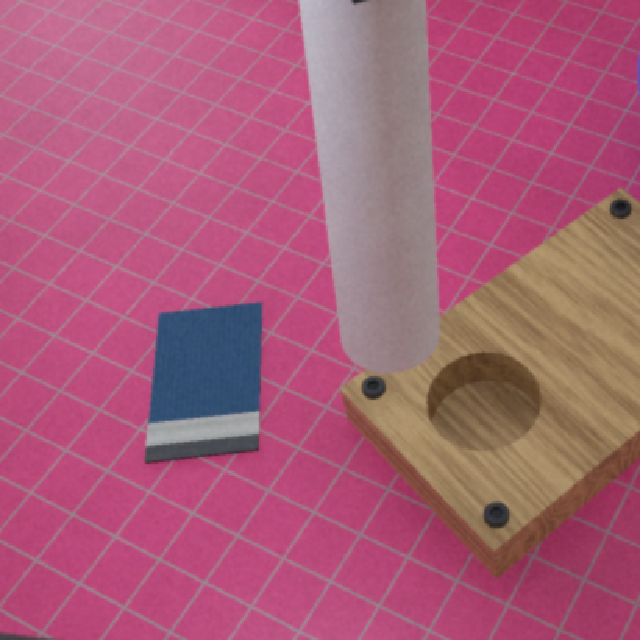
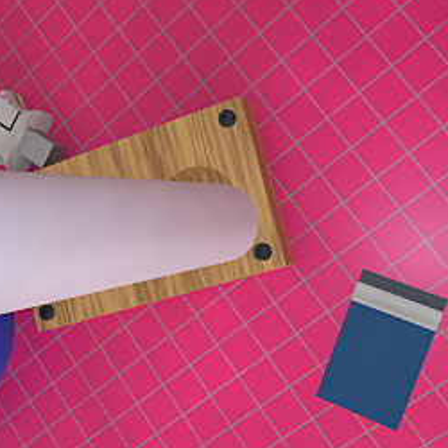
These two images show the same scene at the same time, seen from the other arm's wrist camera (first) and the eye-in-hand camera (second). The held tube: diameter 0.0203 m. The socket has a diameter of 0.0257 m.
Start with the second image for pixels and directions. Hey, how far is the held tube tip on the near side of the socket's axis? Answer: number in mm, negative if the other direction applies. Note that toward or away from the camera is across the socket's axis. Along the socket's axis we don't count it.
17.5

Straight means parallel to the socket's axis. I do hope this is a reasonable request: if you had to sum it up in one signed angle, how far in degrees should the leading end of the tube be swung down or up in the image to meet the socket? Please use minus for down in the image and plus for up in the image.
-5°

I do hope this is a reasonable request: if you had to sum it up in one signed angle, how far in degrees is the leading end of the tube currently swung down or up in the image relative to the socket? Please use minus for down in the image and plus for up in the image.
+5°

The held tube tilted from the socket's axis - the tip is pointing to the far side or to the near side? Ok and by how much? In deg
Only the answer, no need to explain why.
near side, 4°

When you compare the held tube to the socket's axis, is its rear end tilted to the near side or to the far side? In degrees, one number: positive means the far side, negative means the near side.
4
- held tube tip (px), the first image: [390, 334]
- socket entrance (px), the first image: [483, 400]
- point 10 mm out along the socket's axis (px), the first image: [481, 375]
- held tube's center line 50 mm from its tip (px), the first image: [375, 150]
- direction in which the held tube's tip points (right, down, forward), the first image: [-0.01, 0.73, 0.68]
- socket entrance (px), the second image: [198, 207]
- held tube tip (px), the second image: [221, 223]
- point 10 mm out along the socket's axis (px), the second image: [186, 204]
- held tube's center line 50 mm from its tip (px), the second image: [120, 231]
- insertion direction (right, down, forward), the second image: [0.33, 0.00, 0.94]
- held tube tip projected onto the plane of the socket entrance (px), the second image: [250, 226]
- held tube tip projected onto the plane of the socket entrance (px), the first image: [403, 407]
